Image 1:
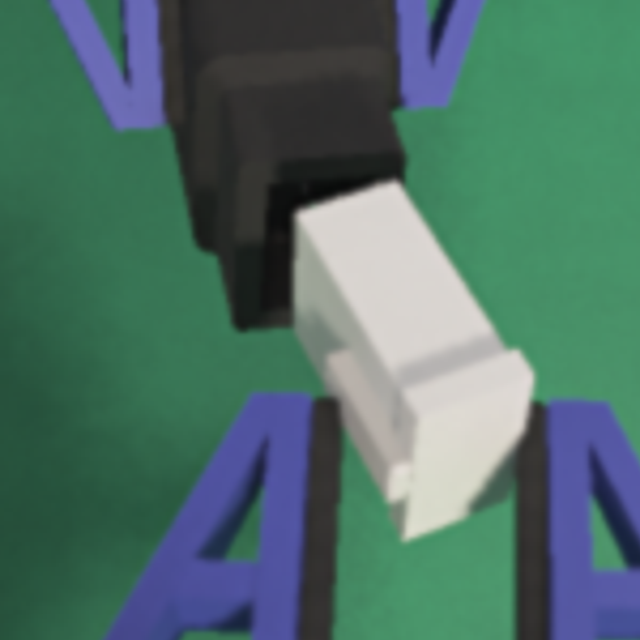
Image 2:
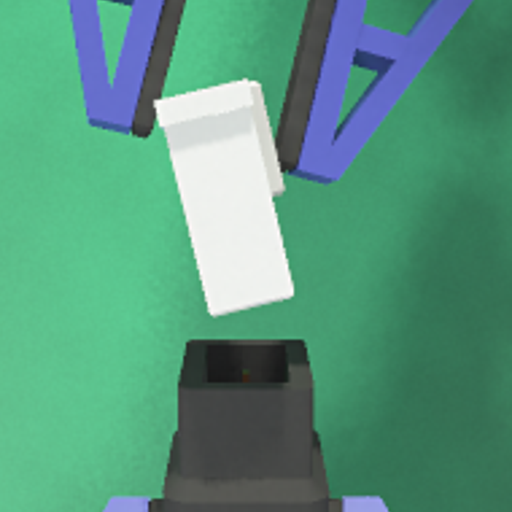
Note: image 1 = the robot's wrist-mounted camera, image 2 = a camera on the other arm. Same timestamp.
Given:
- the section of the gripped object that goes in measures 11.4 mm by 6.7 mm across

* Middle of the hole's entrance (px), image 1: (316, 245)
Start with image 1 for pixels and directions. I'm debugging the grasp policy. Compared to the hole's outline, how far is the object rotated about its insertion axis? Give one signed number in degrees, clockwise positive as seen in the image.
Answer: -4°
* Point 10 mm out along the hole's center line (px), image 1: (346, 351)
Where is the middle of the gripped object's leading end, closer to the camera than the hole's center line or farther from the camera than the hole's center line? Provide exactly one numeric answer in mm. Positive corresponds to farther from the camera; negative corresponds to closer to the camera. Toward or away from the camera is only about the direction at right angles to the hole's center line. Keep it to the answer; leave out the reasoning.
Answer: -6.0
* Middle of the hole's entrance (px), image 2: (245, 362)
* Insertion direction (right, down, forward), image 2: [0.00, 0.96, 0.27]
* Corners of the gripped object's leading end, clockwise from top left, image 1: (294, 209), (394, 178), (385, 296), (292, 327)
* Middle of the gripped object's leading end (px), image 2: (248, 297)
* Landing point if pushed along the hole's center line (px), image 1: (319, 178)
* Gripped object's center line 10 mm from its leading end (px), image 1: (412, 371)
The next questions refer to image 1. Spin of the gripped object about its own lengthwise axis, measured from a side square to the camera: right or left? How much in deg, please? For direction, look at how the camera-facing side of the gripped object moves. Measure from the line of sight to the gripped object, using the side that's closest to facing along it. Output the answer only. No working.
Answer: 21° right
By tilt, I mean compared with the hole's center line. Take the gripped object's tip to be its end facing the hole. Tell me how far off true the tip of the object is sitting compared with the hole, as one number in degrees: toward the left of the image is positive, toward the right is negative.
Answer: 12°
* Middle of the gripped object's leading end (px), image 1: (341, 255)
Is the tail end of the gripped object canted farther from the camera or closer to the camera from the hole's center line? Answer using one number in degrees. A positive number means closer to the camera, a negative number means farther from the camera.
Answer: -7
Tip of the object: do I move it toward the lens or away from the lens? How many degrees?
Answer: Away from the lens, 7°
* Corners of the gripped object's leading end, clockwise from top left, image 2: (207, 297), (281, 279), (295, 297), (210, 317)
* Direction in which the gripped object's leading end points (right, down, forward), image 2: [0.23, 0.95, 0.20]
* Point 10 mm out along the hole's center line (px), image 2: (245, 252)
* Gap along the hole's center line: 7.3 mm
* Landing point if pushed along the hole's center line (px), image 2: (248, 382)
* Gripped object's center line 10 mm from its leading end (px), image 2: (219, 179)
